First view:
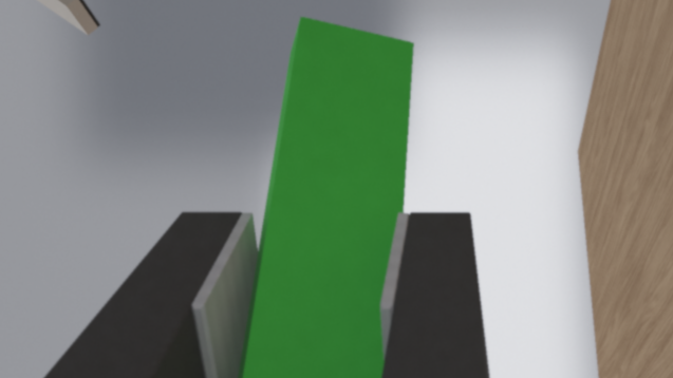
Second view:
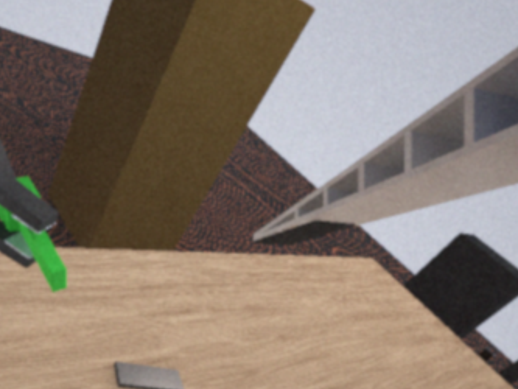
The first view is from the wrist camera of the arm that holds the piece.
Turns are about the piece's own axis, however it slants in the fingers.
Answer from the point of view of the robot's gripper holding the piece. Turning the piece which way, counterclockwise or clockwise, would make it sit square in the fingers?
counterclockwise
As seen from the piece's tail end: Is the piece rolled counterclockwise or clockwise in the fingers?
clockwise
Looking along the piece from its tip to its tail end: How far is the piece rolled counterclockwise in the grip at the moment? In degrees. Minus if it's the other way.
21
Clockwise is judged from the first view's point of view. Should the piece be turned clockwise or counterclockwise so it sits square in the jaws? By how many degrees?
counterclockwise, 21 degrees
